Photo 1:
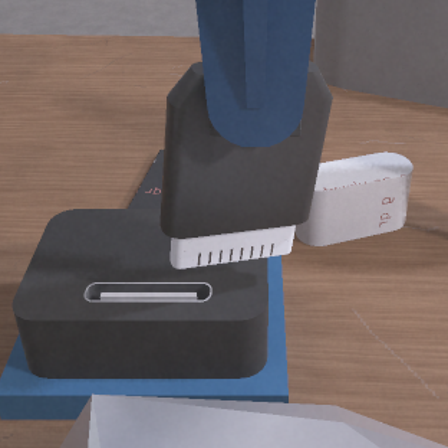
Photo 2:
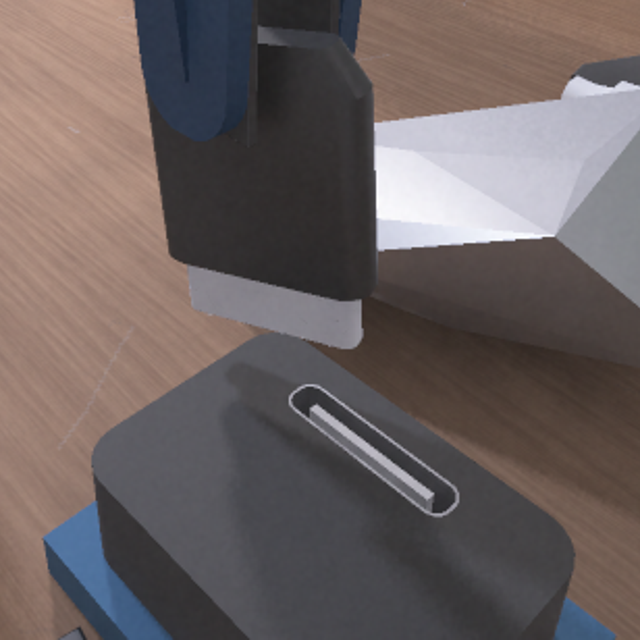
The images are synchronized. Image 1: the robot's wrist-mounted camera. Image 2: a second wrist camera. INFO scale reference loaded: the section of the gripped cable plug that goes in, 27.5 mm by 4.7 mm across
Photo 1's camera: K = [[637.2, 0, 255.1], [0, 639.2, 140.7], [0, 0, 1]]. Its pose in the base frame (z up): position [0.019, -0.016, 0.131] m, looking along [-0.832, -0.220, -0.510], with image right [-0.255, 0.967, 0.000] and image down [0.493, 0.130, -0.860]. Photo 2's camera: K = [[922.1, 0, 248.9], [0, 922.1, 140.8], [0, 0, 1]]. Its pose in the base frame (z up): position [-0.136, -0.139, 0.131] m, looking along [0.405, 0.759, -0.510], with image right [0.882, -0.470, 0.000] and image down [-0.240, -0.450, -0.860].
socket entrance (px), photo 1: (148, 292)
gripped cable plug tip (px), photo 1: (232, 255)
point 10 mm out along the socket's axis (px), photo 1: (144, 258)
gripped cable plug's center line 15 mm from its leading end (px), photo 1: (239, 199)
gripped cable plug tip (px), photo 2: (274, 321)
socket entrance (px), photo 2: (369, 445)
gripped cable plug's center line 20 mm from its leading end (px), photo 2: (263, 204)
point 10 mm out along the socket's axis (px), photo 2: (374, 394)
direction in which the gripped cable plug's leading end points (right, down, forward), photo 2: [0.08, 0.90, 0.43]
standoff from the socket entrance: 10.7 mm
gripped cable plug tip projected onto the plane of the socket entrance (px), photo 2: (273, 373)
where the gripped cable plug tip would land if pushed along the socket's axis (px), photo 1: (232, 291)
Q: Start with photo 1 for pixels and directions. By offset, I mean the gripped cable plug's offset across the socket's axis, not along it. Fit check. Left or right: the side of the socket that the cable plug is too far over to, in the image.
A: Right
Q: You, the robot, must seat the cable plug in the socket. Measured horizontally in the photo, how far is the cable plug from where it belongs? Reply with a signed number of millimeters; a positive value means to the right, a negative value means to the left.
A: +19.2 mm
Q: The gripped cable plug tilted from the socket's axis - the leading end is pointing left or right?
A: left
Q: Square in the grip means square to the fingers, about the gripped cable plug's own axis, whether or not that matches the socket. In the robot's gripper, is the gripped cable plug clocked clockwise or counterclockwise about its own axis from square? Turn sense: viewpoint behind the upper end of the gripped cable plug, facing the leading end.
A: counterclockwise
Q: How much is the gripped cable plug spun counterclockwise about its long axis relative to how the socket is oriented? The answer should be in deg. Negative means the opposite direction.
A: 19
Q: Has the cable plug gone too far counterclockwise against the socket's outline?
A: Yes
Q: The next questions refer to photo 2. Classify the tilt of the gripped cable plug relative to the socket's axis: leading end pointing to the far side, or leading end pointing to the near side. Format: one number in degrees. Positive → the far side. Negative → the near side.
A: -4
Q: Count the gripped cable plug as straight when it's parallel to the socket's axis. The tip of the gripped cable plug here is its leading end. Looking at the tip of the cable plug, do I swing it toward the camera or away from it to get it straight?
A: Away
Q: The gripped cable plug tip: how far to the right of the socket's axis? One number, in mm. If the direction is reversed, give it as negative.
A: -14.7
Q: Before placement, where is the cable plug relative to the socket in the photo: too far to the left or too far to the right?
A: It's too far to the left.
